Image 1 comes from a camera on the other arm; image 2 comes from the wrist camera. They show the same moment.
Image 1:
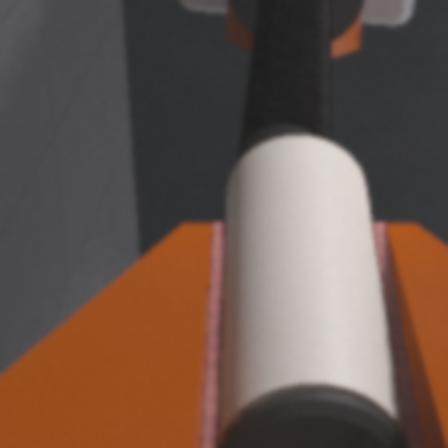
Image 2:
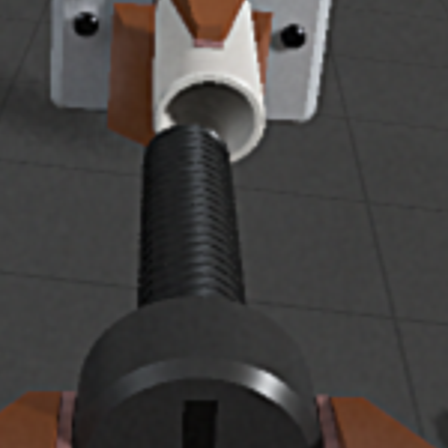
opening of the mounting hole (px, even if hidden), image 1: (296, 192)
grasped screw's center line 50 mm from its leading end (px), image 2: (196, 433)

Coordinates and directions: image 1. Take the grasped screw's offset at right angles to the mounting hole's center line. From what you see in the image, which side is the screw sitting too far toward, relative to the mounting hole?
The left

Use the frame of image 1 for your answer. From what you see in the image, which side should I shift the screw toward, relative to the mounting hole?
The right

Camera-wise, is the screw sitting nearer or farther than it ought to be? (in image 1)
farther

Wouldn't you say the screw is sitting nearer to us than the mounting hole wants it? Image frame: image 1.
No
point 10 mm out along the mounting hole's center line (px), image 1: (293, 137)
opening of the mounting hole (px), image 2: (209, 121)
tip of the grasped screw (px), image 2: (186, 160)

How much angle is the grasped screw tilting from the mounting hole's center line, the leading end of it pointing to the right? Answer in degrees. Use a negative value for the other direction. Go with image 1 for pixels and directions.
-4

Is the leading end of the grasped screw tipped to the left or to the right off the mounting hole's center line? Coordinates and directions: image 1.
left
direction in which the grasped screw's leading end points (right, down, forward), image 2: [0.00, -0.33, 0.94]

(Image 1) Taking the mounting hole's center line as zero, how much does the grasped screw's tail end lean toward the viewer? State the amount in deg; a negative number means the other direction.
0
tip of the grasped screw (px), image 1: (284, 168)
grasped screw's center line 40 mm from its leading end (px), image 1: (295, 4)
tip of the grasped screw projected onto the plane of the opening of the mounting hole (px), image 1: (286, 216)
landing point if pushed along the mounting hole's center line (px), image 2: (185, 126)
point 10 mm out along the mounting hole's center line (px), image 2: (211, 162)
